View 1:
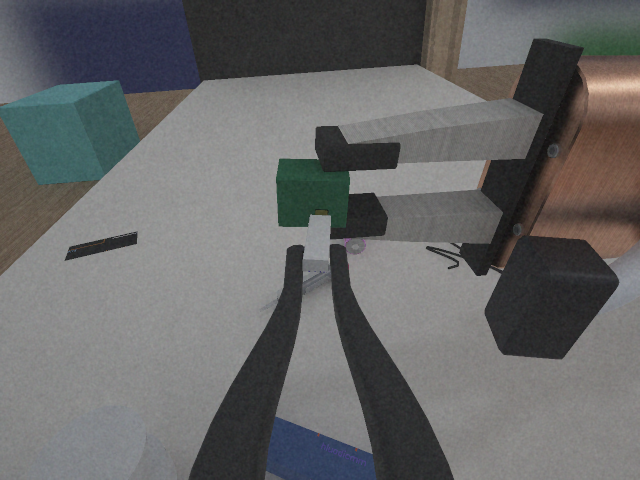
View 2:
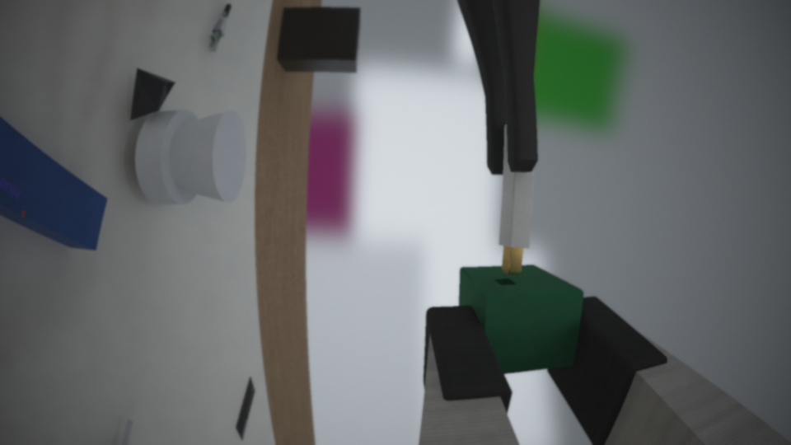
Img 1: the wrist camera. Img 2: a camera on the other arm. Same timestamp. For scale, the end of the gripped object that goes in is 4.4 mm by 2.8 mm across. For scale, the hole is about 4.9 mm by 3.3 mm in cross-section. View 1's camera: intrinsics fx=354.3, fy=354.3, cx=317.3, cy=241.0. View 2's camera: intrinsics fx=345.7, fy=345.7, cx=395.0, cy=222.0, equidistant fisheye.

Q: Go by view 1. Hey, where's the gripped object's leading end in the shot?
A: (321, 212)
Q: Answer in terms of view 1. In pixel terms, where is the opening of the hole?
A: (321, 213)
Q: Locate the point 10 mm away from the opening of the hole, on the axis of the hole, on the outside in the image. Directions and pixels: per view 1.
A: (322, 229)
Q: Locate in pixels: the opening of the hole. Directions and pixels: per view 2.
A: (504, 281)
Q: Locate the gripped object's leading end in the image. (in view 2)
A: (510, 273)
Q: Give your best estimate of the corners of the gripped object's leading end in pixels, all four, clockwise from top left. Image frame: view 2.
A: (502, 272), (512, 272), (518, 275), (508, 274)
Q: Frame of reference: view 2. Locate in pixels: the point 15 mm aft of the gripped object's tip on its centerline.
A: (516, 199)
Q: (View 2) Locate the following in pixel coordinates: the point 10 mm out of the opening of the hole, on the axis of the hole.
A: (507, 232)
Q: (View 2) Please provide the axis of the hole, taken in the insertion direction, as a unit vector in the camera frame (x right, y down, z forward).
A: [0.00, 1.00, 0.08]
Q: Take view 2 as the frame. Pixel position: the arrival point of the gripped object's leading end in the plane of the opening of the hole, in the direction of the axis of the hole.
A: (510, 281)
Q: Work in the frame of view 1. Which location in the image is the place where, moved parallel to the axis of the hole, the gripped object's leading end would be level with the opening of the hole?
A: (321, 210)
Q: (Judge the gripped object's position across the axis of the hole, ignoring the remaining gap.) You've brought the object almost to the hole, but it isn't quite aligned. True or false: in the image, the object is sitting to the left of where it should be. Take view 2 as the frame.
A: False
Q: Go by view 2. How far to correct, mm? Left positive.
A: 1.1 mm
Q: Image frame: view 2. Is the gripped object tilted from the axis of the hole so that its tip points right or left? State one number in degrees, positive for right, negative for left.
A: -3
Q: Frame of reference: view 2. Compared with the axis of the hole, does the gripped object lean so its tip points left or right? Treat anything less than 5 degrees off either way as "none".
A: none
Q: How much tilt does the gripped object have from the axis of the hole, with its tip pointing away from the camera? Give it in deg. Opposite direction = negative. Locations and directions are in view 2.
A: -6
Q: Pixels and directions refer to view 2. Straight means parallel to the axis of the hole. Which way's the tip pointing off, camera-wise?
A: Toward the camera.
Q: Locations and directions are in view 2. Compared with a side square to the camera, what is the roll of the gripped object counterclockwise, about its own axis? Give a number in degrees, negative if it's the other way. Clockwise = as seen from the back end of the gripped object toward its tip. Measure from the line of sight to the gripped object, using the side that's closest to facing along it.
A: 21
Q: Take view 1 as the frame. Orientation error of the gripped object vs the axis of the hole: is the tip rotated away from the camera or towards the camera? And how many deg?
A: Away, 5 degrees
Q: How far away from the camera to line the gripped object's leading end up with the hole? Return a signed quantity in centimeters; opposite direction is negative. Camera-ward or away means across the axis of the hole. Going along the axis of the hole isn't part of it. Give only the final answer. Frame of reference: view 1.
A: 0.12
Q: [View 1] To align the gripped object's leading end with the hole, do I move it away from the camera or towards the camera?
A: Away
